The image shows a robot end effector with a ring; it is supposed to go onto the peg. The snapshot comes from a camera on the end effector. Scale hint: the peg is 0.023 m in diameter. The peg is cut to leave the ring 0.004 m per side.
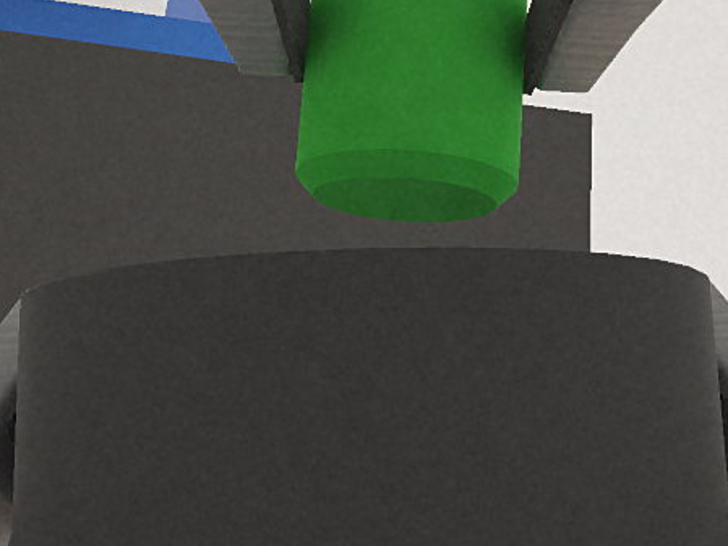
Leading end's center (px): (365, 302)
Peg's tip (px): (404, 202)
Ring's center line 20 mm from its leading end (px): (370, 502)
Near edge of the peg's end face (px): (408, 177)
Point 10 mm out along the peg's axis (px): (397, 297)
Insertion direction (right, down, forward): [0.08, -0.99, 0.13]
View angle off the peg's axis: 76°
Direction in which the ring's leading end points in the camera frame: [-0.03, -0.99, 0.13]
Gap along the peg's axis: 10.7 mm
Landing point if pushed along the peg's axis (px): (372, 202)
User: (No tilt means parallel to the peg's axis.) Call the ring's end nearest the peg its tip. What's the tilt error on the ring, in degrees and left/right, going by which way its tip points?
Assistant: 6° left
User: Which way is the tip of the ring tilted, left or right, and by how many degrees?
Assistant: Left, 6 degrees
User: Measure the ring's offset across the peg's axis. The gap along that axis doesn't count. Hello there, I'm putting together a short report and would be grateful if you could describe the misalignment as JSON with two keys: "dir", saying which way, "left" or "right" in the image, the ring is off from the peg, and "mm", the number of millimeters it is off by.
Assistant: {"dir": "left", "mm": 3.3}
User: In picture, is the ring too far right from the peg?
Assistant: No
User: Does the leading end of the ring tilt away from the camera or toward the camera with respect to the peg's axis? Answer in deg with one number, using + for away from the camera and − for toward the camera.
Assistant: 0
